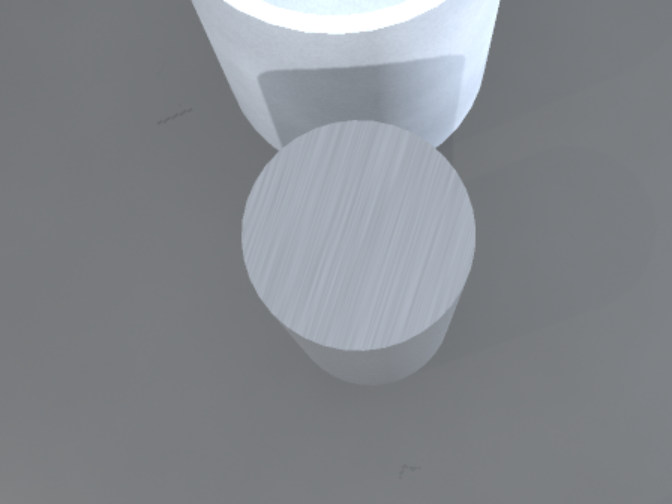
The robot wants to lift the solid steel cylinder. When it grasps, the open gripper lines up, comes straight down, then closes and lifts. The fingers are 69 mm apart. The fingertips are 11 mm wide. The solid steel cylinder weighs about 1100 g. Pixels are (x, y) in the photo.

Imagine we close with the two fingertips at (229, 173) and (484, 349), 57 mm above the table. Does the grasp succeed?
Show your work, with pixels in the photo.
Way in: clear.
The fingers overlap it by 35 mm from their tips.
Width at the pads: 43 mm
Once gripped, the pads press on it head-on.
Weight: about 1100 g
Center of mass: (366, 276), 0 mm horizontally from the middle of where it's gripped
The pads can hold that.
Answer: Yes.
